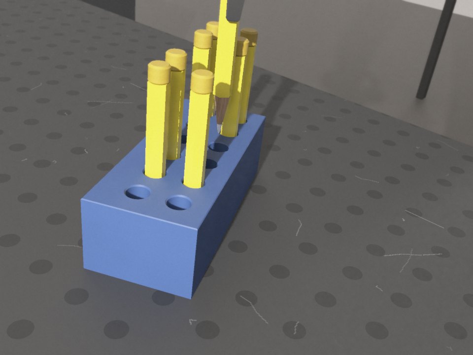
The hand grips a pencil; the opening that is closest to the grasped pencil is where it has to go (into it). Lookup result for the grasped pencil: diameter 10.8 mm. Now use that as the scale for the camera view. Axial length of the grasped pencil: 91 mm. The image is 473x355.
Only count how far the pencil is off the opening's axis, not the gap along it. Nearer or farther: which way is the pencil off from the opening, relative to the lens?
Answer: Farther
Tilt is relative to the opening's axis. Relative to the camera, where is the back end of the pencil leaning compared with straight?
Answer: Toward the camera
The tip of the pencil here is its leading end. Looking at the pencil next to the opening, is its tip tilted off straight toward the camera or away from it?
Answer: Its tip is tilted off away from the camera.
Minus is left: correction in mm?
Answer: 0.9 mm
